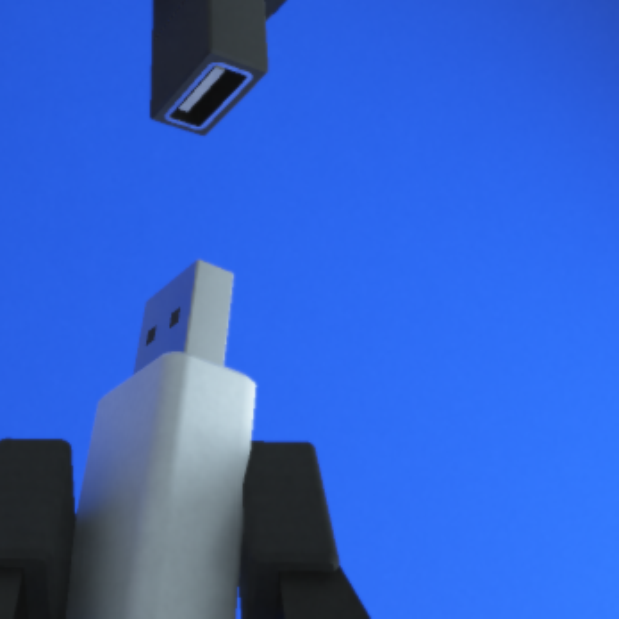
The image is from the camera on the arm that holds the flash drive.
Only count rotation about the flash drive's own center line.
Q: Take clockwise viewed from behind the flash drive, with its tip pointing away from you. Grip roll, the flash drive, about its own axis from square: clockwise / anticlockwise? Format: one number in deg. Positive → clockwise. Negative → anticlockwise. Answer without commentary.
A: 29
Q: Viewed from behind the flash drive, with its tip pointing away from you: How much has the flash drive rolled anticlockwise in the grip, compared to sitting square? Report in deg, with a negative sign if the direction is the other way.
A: -29
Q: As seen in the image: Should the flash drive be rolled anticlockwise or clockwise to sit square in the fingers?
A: Anticlockwise
